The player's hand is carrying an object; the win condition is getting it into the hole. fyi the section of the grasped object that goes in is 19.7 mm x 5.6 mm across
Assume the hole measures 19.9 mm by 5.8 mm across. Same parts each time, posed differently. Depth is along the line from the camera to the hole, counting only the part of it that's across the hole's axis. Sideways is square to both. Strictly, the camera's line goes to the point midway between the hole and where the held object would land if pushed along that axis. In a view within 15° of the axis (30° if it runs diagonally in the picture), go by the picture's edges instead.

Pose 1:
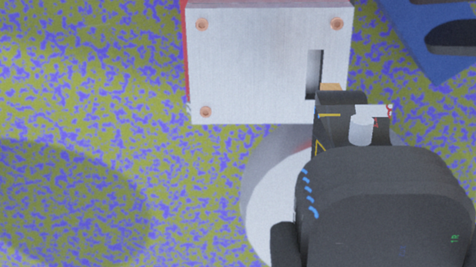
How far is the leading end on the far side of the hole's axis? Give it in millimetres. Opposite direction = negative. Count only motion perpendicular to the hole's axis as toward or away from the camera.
0.0

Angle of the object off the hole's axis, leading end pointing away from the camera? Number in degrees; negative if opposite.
0

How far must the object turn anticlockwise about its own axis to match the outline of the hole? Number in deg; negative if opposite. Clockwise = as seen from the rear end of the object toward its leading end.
0

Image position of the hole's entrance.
(314, 75)

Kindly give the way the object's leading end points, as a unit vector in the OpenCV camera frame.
[-0.01, -0.44, 0.90]

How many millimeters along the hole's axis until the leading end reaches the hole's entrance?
24.1 mm

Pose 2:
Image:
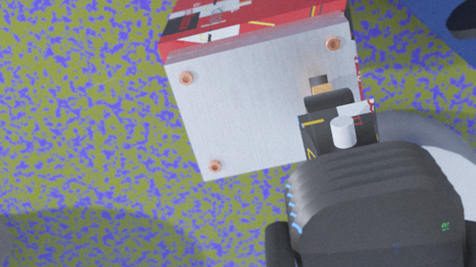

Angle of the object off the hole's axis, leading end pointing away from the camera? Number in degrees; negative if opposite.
0

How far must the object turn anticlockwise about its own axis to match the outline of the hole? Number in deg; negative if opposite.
0

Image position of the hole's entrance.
(322, 103)

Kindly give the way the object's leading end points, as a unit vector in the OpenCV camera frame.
[-0.01, -0.44, 0.90]

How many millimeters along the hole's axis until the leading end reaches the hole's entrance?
2.4 mm
